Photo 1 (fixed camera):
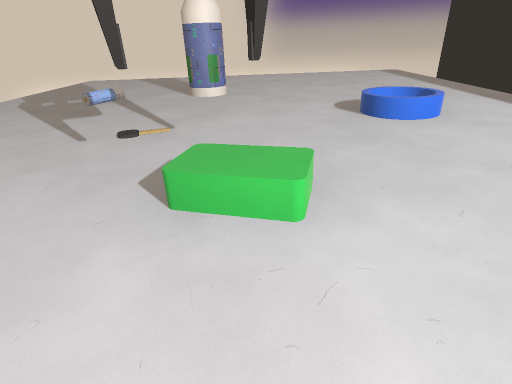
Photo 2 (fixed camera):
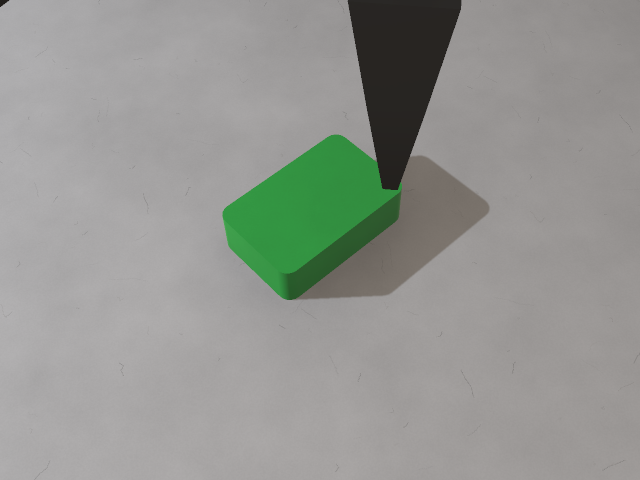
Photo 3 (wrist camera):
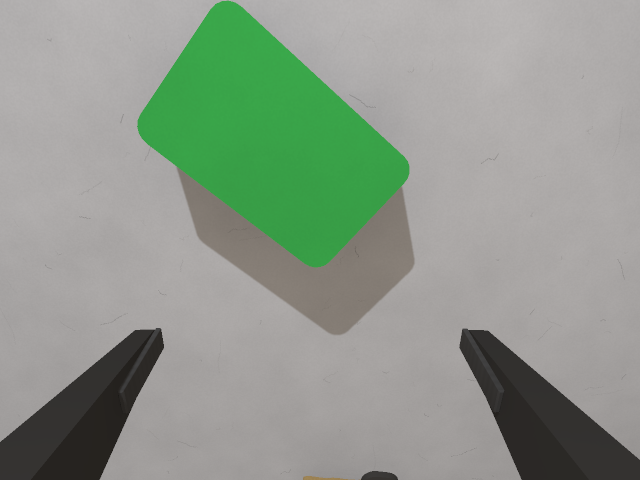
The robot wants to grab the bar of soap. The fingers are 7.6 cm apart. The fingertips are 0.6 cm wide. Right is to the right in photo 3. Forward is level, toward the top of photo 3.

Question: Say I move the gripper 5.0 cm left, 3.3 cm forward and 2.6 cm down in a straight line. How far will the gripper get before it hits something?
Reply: All the way
